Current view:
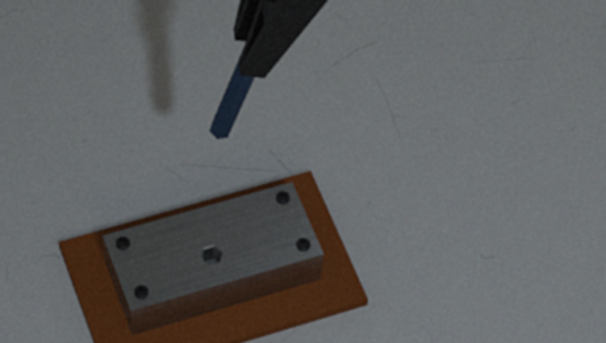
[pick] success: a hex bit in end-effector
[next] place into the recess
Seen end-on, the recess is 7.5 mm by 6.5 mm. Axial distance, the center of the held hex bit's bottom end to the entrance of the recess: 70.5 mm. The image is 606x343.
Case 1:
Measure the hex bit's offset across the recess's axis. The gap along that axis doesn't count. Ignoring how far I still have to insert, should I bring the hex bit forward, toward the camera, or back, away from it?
I should bring it forward.
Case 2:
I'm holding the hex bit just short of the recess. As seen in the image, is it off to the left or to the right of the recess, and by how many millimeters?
To the right, 1.9 mm
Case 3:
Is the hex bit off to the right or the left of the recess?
It's off to the right.
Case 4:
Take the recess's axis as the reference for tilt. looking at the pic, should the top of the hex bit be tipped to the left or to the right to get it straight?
left
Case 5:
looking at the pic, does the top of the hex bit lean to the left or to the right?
right
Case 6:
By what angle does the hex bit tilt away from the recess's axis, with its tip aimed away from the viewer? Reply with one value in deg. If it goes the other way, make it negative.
10
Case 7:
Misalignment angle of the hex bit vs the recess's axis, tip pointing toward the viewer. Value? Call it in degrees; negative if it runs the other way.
-10
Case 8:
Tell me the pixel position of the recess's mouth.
(211, 255)
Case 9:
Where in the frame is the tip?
(219, 130)
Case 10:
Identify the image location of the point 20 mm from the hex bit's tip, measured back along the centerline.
(231, 102)
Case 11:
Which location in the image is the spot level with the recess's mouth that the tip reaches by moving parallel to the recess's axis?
(217, 248)
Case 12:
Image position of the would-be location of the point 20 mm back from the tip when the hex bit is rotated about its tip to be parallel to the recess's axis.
(220, 91)
